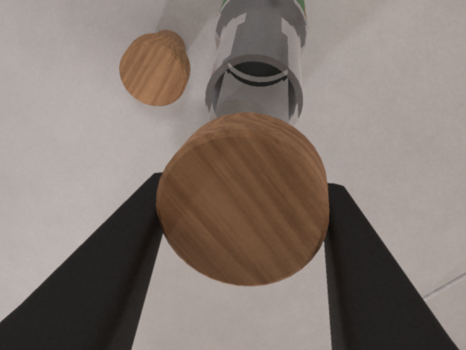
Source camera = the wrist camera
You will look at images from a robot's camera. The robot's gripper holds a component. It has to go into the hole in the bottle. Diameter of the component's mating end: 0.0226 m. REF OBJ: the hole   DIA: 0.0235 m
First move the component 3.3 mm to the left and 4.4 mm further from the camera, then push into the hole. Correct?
No. That move goes the wrong way. Tilt the component's tail end 5° to the right and 14° further from the camera, pivoting on its leading end. Move the component 3.3 mm to the left and 4.4 mm nearer to the camera. Then push it straight in.
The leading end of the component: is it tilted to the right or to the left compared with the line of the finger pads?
Right
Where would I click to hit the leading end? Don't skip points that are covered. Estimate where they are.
[262, 150]
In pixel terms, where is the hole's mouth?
[253, 102]
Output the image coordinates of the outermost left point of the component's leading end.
[226, 146]
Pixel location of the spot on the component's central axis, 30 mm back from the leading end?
[245, 200]
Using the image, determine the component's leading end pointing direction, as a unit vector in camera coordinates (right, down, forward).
[0.13, -0.42, 0.90]
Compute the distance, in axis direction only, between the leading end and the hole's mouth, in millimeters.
17.3 mm
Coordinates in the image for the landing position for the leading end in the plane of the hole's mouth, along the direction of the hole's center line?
[264, 117]
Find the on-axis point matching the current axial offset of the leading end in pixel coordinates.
[250, 134]
